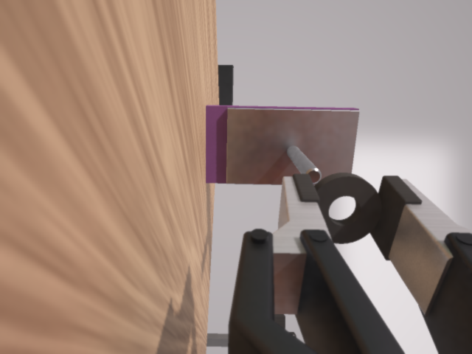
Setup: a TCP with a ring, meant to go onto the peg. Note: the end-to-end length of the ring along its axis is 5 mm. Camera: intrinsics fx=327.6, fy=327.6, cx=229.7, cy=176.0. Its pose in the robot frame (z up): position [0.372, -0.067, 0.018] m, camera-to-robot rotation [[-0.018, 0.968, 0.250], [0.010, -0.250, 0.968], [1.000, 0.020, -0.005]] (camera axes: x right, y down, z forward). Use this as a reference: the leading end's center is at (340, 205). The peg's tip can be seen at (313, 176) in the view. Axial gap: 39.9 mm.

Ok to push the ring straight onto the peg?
Yes. It's lined up and straight, so guide it straight on.

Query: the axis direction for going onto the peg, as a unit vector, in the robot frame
[-0.03, 1.00, 0.00]

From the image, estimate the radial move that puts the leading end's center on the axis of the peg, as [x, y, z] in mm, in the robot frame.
[0.3, 0.0, -0.6]

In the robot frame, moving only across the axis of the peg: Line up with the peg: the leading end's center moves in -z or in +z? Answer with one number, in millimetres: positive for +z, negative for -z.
-0.6
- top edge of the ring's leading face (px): (343, 172)
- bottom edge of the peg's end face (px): (313, 182)
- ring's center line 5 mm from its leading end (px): (344, 210)
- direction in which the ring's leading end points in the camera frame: [0.01, -0.28, 0.96]
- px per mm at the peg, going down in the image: 1.9
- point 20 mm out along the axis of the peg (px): (324, 189)
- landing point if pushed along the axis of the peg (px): (314, 176)
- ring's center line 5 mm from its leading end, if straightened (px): (344, 210)
